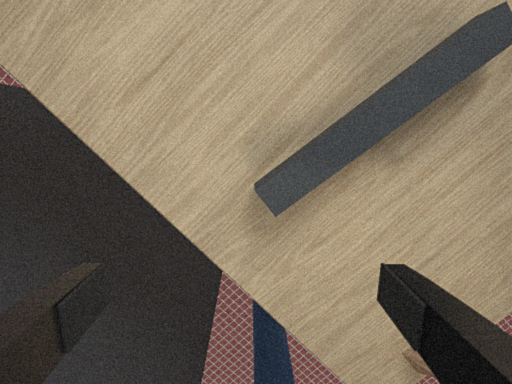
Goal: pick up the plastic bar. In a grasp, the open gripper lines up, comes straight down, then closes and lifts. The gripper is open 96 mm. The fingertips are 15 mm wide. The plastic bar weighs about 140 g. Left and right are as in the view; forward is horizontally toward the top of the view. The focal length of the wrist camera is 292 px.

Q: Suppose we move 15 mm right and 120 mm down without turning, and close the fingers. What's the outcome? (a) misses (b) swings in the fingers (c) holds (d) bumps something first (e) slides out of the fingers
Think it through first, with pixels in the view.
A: Open fingertips: (203, 199) and (329, 200)
Their height above the table: 25 mm
Way in: clear.
The fingers overlap it by 3 mm from their tips.
They meet a corner or a slope.
That's too steep for friction to hold.
Answer: e

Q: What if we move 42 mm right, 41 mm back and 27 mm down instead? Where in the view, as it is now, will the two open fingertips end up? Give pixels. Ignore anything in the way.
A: (234, 330) and (432, 329)

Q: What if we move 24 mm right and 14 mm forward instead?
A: (176, 244) and (449, 246)

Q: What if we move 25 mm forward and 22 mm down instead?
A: (128, 198) and (361, 200)

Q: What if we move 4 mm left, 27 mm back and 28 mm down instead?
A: (135, 302) and (338, 302)

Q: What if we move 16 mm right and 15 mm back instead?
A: (157, 317) and (416, 316)

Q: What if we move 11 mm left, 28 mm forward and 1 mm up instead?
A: (65, 206) and (355, 209)

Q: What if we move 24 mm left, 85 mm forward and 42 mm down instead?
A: (78, 53) and (299, 57)

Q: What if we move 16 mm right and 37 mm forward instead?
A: (147, 176) and (435, 179)
